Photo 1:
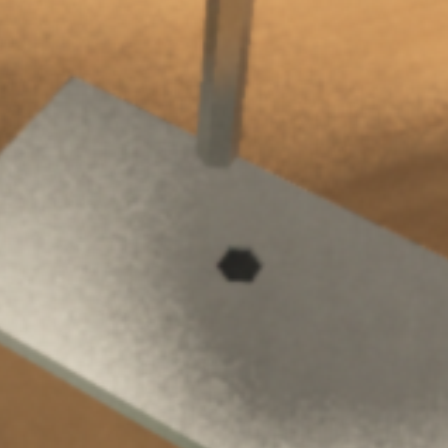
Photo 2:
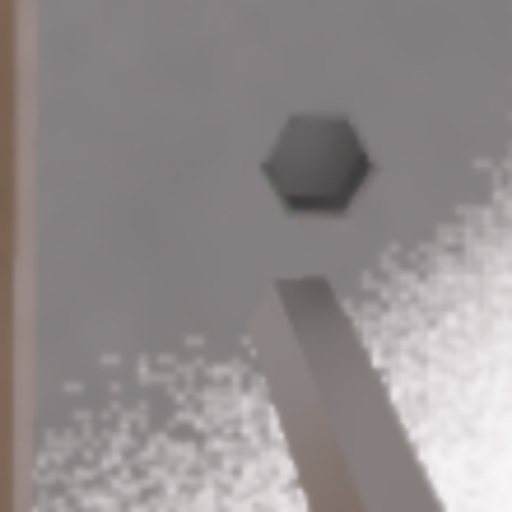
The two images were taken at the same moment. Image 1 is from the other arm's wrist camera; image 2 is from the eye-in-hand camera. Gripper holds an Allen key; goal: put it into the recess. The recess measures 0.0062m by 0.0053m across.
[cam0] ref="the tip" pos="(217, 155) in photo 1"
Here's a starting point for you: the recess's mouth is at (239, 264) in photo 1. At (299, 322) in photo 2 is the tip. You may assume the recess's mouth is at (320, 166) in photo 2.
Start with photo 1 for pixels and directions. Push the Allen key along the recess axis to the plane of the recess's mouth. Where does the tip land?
(210, 233)
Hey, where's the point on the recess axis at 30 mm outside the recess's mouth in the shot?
(255, 120)
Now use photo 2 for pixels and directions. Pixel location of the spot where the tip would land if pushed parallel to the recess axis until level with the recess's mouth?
(277, 269)
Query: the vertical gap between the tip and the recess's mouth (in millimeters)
17.1 mm
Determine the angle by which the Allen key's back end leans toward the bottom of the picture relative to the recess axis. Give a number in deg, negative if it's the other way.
0
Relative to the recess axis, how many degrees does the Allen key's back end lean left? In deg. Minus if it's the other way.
0
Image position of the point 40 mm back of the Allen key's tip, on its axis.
(370, 492)
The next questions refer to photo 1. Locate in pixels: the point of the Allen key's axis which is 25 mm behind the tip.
(228, 19)
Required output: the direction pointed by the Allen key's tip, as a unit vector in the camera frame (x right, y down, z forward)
[-0.05, 0.69, 0.72]
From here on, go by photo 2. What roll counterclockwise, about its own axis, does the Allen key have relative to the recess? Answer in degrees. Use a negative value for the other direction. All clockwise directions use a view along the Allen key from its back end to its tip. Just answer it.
2
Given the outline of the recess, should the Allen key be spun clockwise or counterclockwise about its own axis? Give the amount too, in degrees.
clockwise, 2°
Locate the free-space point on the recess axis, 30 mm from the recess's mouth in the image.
(369, 249)
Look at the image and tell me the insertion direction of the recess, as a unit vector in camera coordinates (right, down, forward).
[0.04, -0.24, 0.97]
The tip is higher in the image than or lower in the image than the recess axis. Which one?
lower
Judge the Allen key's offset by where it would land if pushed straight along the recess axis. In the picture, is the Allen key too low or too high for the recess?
It's too low in the picture.
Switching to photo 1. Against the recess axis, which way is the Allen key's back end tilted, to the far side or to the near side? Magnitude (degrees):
0°
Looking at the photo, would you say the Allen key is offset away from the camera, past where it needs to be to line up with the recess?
Yes
